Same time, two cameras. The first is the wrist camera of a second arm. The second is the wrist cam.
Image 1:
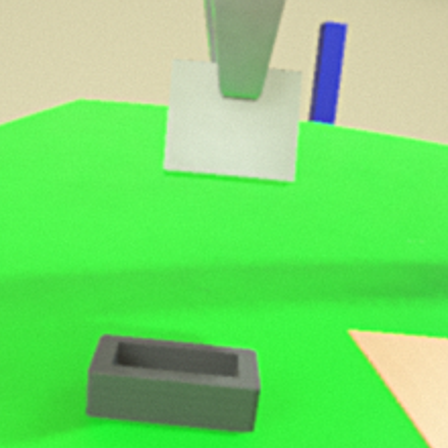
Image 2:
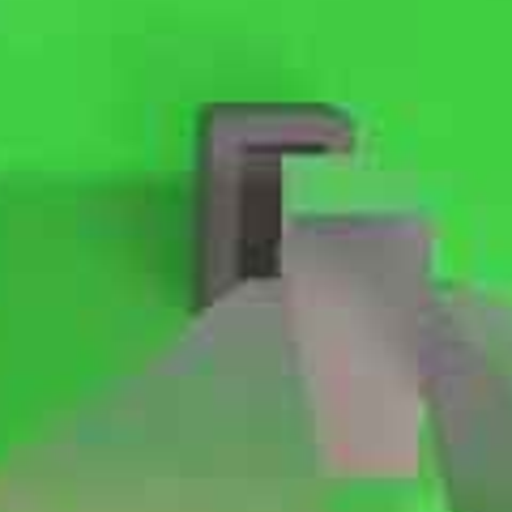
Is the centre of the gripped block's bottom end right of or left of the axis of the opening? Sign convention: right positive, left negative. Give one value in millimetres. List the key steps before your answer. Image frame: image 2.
Leading end at [336, 270], opening at [280, 231]
Gap along the axis ≈ 46.4 mm
Pushed straight in, it lands at [245, 189]
Its miss has a component of 36.0 px left
Scale that way ≈ 5.48 px/mm
Offset = 36.0 / 5.48 = 6.6 mm
So: -6.6
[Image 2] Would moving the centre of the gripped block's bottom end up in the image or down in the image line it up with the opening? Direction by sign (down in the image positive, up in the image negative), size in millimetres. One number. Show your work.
Leading end at [336, 270], opening at [280, 231]
Gap along the axis ≈ 46.4 mm
Pushed straight in, it lands at [245, 189]
Its miss has a component of 44.0 px up in the image
Scale that way ≈ 5.49 px/mm
Offset = 44.0 / 5.49 = 8.0 mm
So: 8.0
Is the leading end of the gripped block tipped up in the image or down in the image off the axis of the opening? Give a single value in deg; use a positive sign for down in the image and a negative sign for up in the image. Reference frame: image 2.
-1
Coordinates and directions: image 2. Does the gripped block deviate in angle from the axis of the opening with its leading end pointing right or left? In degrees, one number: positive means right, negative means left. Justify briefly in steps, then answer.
Leading end at [336, 270]
20 mm back along its center line: [350, 328]
If it were straight, that would be at [395, 324]
The difference has a component of 43.0 px left
At about 8.23 px/mm, that's 43.0 / 8.23 = 5.2 mm
Its tail end leans asin(5.2 / 20) = 15° that way, so its leading end points right
So: 15
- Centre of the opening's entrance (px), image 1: [176, 359]
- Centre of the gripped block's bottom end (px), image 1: [227, 178]
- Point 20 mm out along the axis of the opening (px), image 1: [184, 284]
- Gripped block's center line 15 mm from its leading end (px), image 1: [231, 118]
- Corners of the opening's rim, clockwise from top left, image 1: [118, 342], [237, 354], [239, 377], [111, 364]
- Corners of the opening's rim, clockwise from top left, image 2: [240, 144], [326, 143], [317, 312], [235, 317]
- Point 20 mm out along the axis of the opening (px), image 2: [317, 265]
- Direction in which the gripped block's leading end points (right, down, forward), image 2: [0.04, -0.23, 0.97]
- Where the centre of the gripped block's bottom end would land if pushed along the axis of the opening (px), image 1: [207, 352]
